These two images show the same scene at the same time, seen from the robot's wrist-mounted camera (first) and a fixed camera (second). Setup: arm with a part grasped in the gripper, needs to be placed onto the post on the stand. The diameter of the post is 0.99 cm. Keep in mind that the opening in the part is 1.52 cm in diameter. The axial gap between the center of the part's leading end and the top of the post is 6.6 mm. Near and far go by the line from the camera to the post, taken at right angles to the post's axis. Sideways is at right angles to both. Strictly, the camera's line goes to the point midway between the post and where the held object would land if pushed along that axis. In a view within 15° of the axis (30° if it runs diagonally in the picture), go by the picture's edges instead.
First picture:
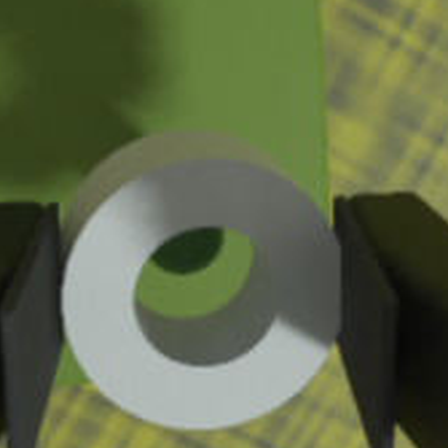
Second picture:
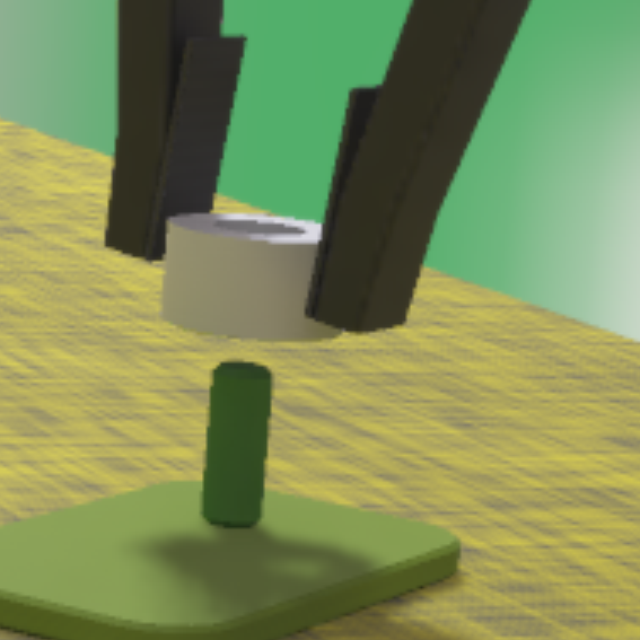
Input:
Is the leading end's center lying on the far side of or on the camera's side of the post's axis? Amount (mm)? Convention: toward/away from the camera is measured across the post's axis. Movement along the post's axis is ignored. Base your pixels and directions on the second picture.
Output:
Camera's side, 0.4 mm
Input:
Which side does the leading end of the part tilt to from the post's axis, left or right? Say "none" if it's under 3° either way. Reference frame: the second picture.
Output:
none
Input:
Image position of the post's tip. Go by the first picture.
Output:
(185, 238)
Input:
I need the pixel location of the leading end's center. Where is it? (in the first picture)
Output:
(186, 254)
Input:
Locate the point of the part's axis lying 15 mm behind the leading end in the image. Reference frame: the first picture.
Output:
(205, 295)
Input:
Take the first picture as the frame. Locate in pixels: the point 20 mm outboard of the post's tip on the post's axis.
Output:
(211, 289)
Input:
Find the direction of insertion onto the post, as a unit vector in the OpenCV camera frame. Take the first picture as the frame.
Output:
[-0.12, -0.05, 0.99]
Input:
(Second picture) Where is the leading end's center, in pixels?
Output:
(251, 325)
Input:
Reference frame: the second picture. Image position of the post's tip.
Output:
(243, 365)
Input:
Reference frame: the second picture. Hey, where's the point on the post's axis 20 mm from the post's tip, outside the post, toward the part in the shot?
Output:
(253, 241)
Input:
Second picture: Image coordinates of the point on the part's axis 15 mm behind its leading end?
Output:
(259, 232)
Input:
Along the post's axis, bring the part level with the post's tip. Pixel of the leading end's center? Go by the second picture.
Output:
(247, 366)
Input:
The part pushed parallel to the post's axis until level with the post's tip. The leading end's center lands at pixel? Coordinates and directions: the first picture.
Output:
(178, 239)
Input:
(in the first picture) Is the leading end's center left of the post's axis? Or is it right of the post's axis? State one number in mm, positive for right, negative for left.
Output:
-0.7
